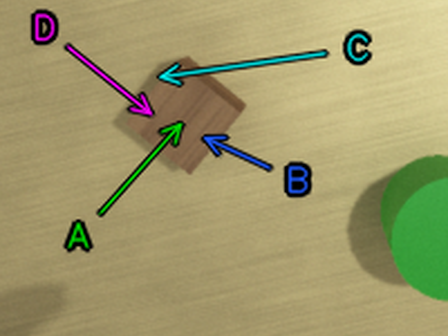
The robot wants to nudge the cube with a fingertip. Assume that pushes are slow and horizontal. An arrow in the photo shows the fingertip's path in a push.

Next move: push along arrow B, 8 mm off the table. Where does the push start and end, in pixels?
From (269, 167) to (205, 138)

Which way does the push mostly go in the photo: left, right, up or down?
left

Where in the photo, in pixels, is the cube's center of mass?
(189, 113)

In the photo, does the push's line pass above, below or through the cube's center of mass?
Below it

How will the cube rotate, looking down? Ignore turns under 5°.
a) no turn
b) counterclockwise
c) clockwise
c
